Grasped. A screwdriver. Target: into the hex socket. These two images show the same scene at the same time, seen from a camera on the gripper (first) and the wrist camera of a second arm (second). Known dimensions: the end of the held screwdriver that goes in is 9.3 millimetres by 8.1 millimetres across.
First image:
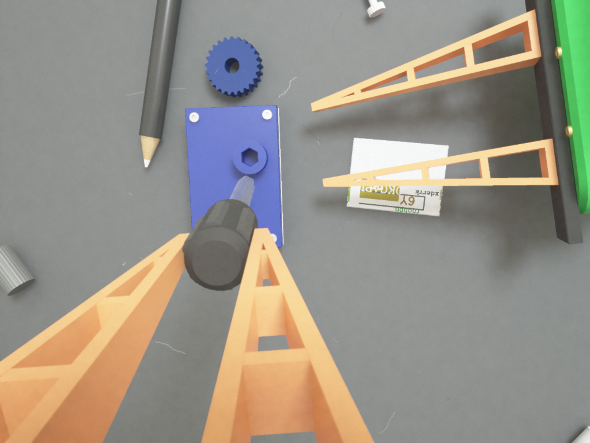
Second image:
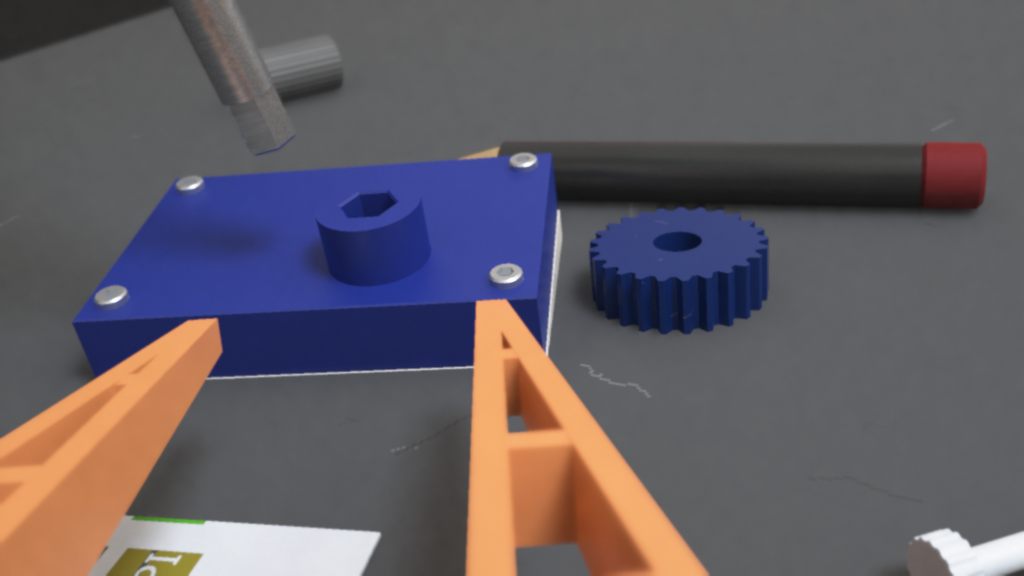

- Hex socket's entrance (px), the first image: (249, 157)
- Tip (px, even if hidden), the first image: (246, 183)
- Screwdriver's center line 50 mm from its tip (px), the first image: (237, 207)
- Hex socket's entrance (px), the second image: (367, 203)
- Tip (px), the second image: (272, 142)
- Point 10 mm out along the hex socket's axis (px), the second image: (356, 152)
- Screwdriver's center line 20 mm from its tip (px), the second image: (220, 36)
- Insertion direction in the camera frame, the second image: [0.12, 0.83, 0.55]
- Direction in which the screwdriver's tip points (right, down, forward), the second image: [0.30, 0.78, 0.56]
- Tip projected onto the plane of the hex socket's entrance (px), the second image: (290, 206)
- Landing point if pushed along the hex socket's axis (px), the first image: (249, 183)

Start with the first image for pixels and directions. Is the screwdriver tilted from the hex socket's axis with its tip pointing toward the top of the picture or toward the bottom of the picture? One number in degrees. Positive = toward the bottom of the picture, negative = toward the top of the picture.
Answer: -10.3

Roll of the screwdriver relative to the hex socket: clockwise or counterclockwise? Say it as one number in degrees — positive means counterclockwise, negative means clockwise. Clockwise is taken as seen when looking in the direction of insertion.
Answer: +1.6

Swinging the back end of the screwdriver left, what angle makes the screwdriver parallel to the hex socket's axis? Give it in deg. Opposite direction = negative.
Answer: +3.1

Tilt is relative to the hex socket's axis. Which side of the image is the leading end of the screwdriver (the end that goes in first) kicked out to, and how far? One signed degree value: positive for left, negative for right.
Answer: 3.1°

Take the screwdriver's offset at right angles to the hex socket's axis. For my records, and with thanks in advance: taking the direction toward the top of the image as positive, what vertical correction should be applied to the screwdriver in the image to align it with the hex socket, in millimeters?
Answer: +14.4 mm

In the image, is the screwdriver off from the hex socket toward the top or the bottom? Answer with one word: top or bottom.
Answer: bottom
